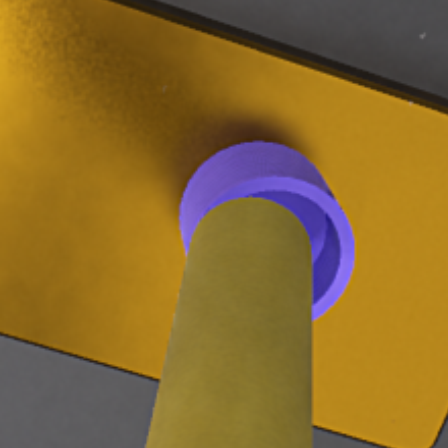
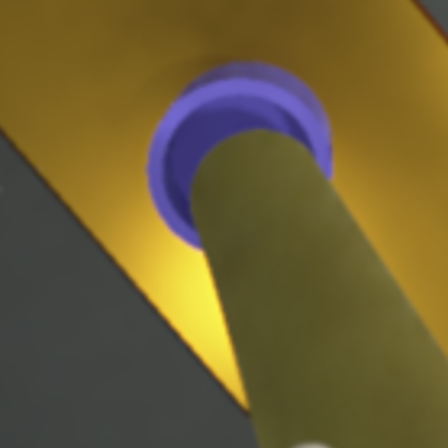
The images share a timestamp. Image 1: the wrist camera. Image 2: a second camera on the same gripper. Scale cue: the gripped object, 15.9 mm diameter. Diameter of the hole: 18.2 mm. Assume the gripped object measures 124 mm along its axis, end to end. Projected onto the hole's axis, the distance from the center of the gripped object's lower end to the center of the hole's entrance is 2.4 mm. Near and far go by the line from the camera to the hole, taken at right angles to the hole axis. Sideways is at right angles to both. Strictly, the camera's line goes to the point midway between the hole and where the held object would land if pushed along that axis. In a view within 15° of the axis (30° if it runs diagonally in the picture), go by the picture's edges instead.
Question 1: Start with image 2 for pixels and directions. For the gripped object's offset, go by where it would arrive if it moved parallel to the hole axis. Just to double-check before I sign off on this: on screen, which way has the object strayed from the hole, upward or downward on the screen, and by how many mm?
Downward, 2.6 mm

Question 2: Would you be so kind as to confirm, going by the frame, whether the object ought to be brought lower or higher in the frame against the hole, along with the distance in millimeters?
Higher, 2.6 mm

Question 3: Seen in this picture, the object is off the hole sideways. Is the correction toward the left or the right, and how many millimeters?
Toward the left, 2.2 mm

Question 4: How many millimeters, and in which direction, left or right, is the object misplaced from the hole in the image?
2.2 mm, right

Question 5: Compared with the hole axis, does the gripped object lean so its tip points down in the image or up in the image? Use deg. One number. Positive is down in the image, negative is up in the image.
-3

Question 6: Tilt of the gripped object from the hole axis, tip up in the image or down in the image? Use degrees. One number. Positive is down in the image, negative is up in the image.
-3

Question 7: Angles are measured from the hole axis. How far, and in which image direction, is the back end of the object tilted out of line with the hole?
9° to the right

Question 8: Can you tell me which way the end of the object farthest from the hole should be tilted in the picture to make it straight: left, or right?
Left
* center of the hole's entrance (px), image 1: (272, 256)
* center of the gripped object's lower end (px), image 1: (250, 255)
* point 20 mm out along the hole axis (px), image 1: (295, 313)
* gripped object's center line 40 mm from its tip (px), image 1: (235, 398)
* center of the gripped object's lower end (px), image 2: (257, 195)
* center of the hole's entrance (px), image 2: (239, 170)
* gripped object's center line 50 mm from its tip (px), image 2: (323, 337)
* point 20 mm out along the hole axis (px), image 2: (230, 204)
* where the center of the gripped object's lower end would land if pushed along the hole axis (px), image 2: (258, 191)
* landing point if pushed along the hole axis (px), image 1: (247, 248)

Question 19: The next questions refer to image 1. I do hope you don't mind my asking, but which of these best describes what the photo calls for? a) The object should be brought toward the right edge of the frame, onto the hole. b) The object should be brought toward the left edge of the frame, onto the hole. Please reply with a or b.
a

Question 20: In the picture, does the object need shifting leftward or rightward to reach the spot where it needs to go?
It needs shifting rightward.
